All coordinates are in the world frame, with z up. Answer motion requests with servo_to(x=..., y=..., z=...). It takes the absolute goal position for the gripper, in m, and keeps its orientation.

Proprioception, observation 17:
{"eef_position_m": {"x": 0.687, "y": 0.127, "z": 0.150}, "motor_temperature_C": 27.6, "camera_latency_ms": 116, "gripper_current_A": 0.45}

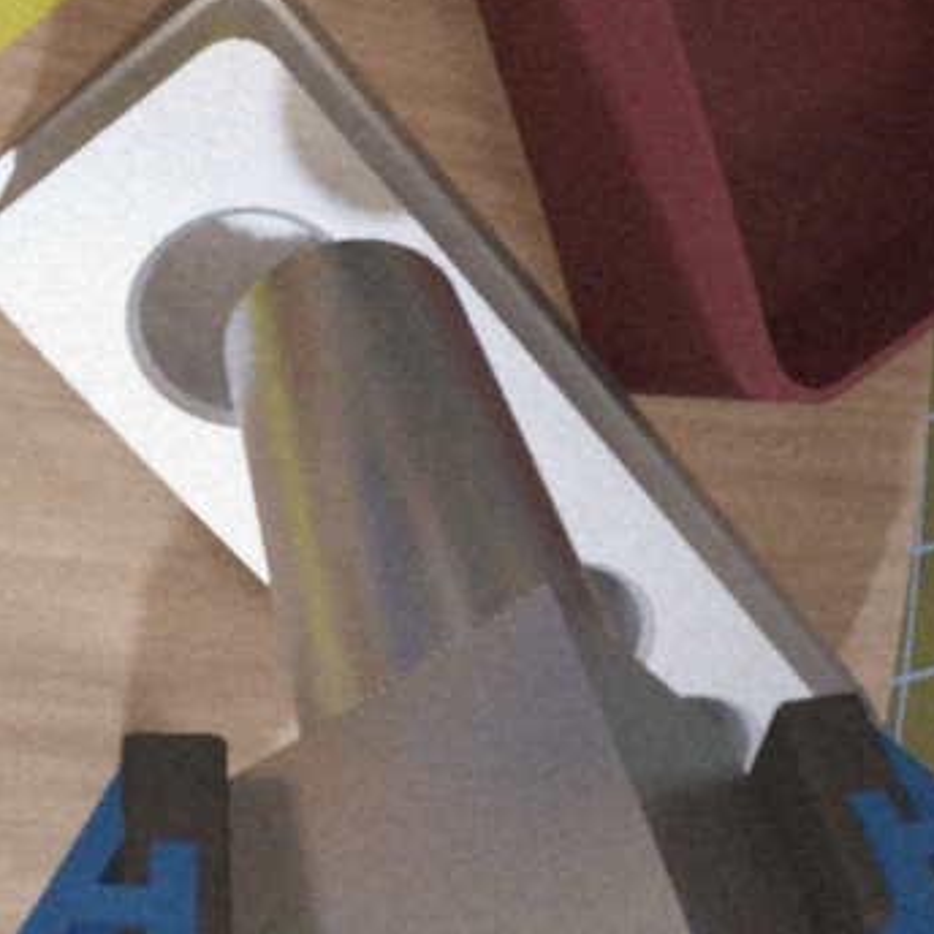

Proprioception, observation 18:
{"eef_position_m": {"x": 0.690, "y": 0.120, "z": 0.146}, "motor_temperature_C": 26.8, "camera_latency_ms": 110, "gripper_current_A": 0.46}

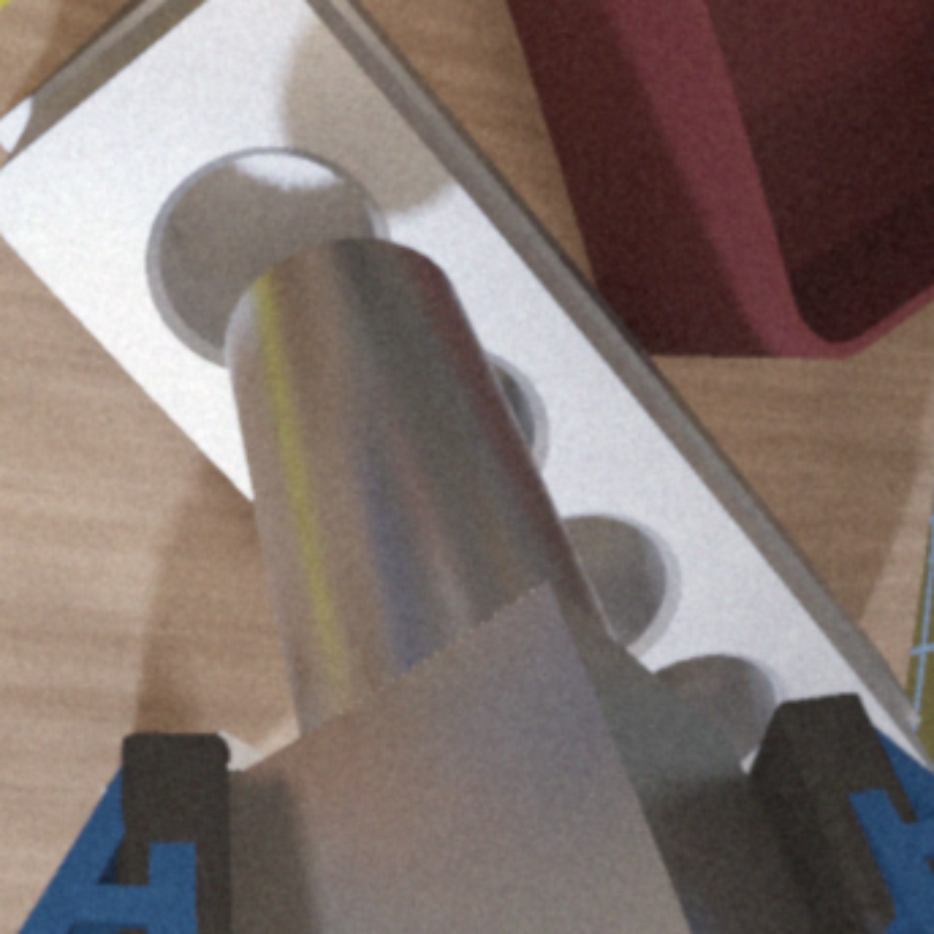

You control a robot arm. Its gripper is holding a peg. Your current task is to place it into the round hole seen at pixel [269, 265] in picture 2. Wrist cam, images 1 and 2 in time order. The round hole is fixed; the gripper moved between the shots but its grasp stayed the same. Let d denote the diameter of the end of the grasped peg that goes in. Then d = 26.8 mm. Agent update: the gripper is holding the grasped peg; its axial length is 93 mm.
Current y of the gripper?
0.120
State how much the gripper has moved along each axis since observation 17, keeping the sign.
{"x": 0.003, "y": -0.007, "z": -0.004}
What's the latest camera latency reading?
110 ms
